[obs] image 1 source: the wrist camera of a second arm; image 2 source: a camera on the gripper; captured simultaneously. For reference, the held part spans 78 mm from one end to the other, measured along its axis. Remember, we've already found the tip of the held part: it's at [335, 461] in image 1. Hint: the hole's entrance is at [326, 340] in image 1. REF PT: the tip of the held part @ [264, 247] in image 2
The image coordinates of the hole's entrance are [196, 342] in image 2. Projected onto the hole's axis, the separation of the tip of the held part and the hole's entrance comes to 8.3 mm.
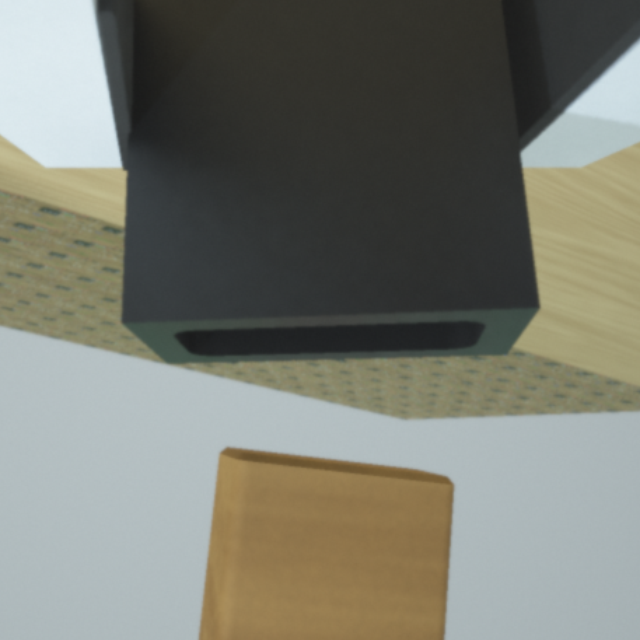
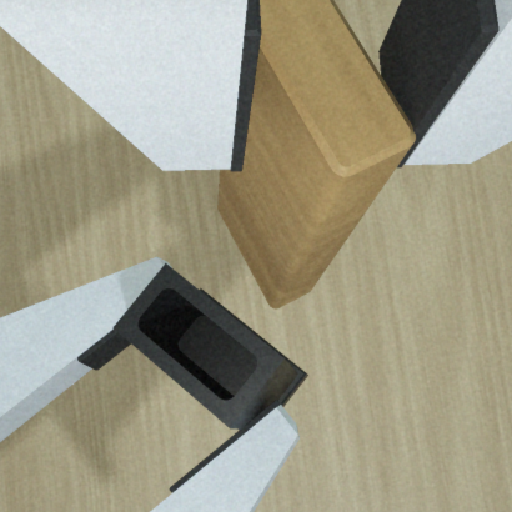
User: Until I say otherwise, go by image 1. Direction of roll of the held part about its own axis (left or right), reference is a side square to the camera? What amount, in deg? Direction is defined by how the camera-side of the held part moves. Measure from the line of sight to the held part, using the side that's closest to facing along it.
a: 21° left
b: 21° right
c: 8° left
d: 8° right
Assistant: b
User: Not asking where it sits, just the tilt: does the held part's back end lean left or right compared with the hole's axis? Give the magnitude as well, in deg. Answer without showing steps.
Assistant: Left, 8°
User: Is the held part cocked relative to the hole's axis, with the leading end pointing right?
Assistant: Yes
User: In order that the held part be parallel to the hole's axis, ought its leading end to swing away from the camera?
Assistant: Yes
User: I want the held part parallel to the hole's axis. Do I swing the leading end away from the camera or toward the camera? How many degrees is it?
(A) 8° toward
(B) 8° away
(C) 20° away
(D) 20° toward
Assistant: B
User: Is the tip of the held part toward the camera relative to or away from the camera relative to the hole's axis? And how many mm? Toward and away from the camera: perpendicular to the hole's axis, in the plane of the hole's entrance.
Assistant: Away, 23.3 mm
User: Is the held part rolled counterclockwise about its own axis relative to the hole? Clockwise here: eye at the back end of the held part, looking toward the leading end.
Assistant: No
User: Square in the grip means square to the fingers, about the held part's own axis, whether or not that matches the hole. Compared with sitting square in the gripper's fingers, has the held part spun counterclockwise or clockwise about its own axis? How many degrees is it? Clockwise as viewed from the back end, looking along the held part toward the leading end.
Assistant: Counterclockwise, 25°
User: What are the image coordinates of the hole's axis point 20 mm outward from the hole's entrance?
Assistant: [336, 585]
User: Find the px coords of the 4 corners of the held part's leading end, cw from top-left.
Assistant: [225, 446], [416, 469], [450, 476], [243, 452]
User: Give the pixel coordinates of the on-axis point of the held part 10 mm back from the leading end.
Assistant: [326, 556]
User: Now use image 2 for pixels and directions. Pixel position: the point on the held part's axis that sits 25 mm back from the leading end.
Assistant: [275, 210]
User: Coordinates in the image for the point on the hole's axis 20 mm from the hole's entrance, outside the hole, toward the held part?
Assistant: [174, 329]
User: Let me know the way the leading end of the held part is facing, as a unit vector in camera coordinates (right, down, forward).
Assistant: [-0.03, 0.28, 0.96]
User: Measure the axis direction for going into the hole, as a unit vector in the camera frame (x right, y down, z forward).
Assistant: [0.16, 0.27, 0.95]
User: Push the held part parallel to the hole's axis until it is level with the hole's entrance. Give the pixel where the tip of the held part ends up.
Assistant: [268, 256]
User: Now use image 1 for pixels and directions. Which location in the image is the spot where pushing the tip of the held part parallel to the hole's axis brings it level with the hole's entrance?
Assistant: [331, 385]
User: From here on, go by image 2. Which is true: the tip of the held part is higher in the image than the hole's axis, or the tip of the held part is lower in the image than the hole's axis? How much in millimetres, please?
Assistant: Higher, 17.7 mm
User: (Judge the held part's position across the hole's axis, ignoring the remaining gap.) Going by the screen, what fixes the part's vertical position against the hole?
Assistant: Bring it lower
